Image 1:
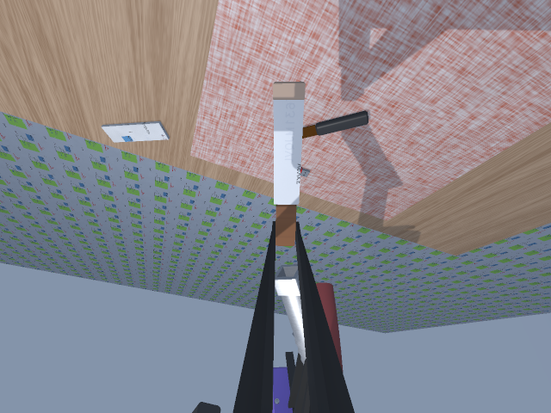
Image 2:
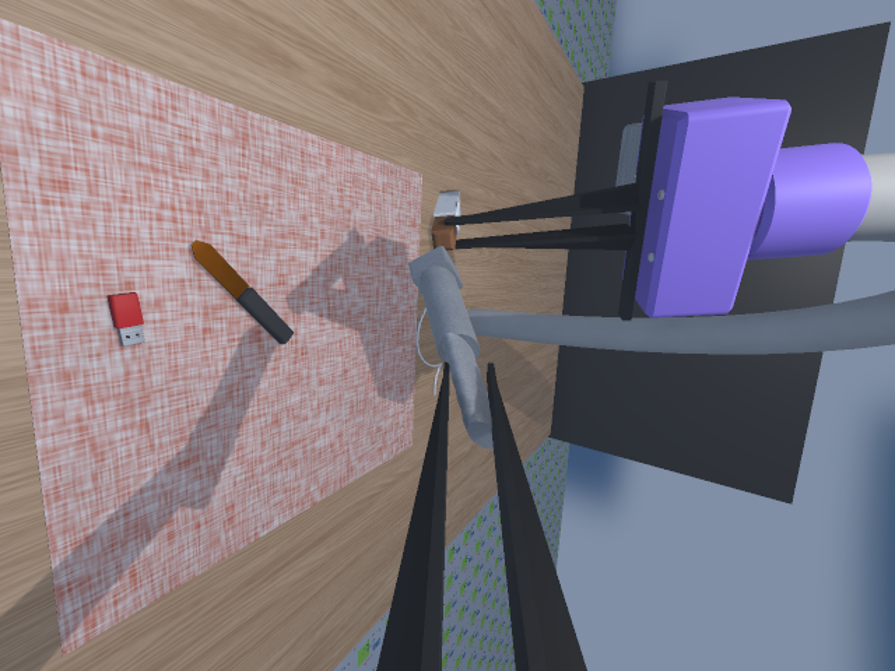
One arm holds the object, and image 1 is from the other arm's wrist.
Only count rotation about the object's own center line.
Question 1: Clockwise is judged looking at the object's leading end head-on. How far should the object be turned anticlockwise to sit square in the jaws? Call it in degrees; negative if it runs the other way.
24

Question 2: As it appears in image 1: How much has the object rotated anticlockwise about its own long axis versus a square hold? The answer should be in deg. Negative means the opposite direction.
-24

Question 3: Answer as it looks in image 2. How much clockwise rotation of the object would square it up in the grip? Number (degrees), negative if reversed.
24
